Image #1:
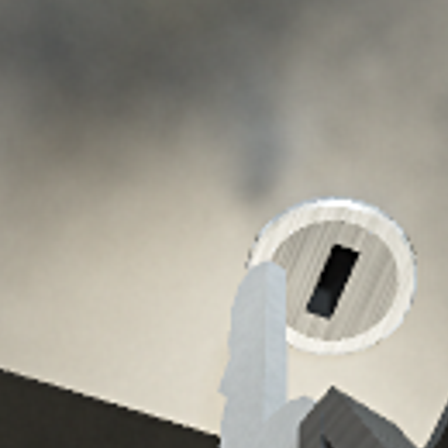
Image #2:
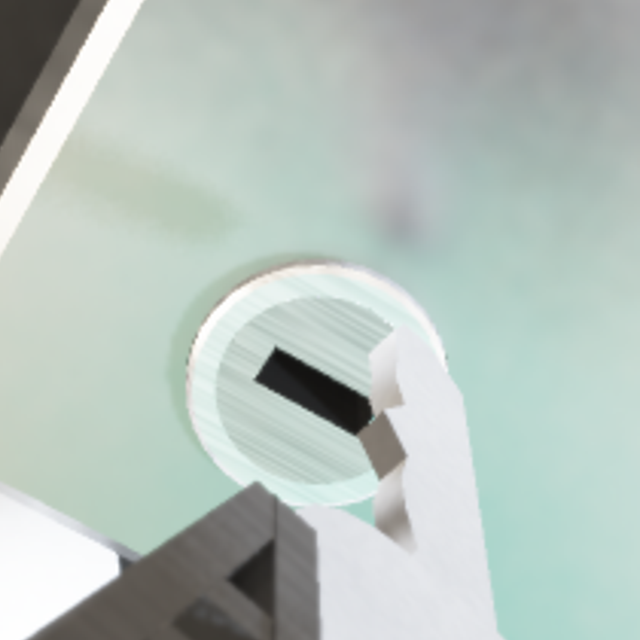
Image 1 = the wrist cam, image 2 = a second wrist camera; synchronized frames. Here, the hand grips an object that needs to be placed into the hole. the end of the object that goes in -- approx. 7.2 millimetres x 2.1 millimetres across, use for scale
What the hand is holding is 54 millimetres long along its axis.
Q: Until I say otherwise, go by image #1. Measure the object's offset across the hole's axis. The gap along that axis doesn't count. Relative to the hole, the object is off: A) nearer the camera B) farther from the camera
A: A

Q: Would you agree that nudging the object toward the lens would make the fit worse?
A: Yes

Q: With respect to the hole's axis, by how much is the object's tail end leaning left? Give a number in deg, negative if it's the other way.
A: 0

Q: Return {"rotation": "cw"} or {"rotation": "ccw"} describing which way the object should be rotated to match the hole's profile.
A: {"rotation": "ccw"}

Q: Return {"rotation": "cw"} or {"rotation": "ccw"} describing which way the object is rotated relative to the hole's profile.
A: {"rotation": "cw"}

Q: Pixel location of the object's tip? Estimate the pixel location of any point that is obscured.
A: (254, 281)

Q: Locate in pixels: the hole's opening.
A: (332, 281)

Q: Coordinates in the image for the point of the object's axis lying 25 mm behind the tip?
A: (249, 420)

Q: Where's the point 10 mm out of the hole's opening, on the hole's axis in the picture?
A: (335, 327)

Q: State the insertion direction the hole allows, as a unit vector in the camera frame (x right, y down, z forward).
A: [-0.04, -0.60, 0.80]

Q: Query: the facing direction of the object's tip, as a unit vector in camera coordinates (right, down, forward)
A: [-0.04, -0.60, 0.80]

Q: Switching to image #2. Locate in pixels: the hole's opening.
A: (317, 392)

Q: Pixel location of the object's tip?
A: (405, 346)

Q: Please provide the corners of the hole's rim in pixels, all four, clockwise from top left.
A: (275, 345), (381, 404), (358, 438), (253, 380)

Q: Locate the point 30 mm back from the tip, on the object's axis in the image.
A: (429, 588)

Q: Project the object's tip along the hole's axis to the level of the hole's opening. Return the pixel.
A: (400, 295)

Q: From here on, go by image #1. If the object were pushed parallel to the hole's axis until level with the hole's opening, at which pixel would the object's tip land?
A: (256, 245)
